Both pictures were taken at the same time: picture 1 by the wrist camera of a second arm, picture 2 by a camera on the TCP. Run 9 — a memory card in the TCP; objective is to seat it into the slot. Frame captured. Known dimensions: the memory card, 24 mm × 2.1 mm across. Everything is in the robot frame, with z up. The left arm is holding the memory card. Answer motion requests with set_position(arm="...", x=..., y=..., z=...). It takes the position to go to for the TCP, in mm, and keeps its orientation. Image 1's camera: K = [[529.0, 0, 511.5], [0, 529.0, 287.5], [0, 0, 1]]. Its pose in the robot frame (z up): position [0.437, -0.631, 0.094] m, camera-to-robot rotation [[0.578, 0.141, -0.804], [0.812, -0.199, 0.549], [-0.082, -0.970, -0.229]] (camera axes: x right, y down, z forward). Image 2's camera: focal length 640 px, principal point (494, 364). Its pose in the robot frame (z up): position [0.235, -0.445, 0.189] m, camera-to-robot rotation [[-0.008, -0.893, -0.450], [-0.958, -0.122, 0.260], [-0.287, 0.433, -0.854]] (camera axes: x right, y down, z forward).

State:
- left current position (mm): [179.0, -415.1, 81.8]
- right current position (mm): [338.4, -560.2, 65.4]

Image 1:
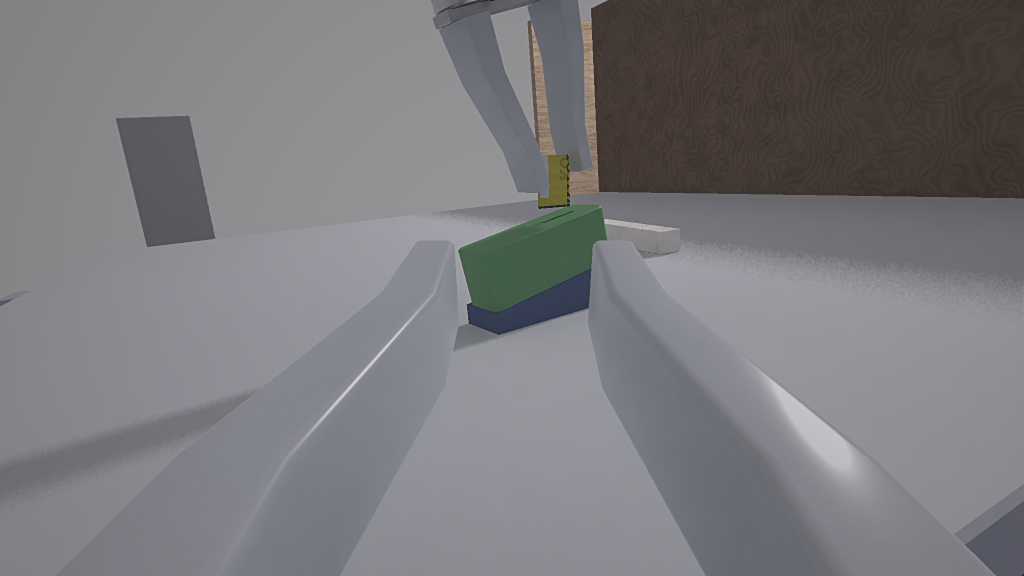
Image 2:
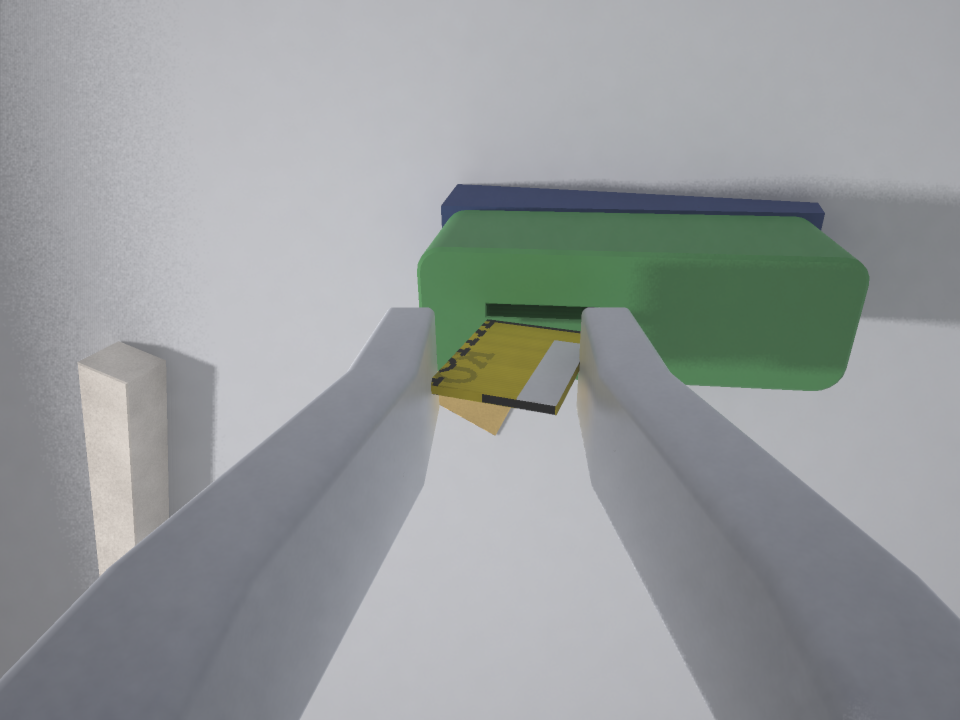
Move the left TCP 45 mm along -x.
set_position(arm="left", x=134.0, y=-415.1, z=81.8)
